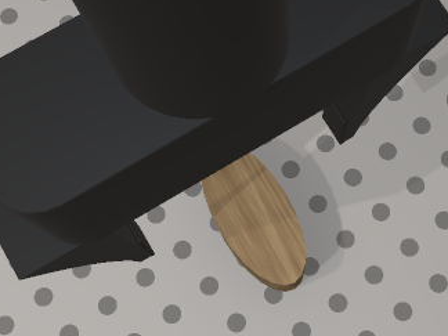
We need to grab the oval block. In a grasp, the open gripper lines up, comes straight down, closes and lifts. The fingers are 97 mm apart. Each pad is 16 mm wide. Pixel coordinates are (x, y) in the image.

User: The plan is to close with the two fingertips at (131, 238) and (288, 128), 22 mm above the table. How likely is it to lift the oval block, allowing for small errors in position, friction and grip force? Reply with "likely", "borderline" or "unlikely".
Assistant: likely
